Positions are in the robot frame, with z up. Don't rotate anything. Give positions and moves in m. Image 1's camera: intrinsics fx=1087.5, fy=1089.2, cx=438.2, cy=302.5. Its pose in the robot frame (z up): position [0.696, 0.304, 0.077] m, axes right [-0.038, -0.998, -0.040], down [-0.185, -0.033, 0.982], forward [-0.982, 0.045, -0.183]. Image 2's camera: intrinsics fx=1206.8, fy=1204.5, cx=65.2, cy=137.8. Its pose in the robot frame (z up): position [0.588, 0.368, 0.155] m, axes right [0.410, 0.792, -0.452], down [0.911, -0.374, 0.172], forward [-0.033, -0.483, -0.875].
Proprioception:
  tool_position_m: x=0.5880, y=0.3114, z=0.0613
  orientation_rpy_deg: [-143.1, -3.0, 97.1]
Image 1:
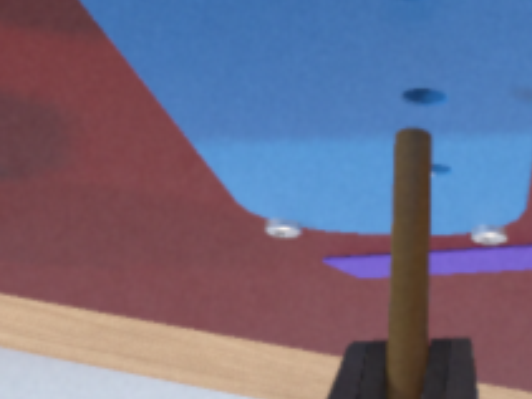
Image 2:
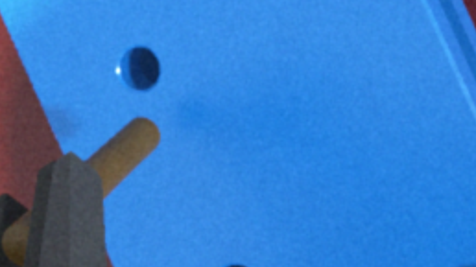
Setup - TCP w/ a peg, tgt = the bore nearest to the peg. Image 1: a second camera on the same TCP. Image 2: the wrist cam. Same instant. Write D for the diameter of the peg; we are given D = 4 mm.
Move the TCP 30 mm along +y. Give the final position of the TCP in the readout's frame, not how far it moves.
x=0.5880, y=0.3414, z=0.0613

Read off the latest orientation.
[-143.1, -3.0, 97.1]
